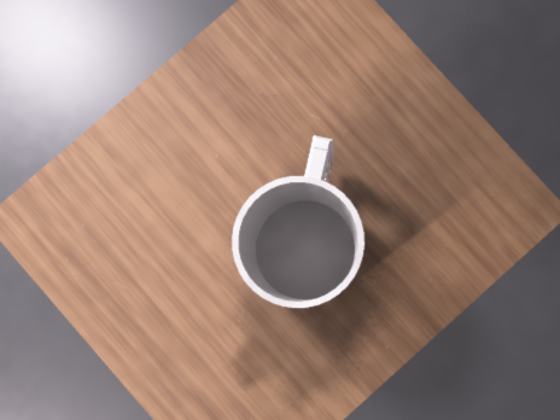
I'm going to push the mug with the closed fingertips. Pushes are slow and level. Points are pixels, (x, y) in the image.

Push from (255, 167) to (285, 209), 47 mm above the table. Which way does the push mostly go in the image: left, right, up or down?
down

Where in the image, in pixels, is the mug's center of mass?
(304, 237)

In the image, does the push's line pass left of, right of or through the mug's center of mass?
Through it

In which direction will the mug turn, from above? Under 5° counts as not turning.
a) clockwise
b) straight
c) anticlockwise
b
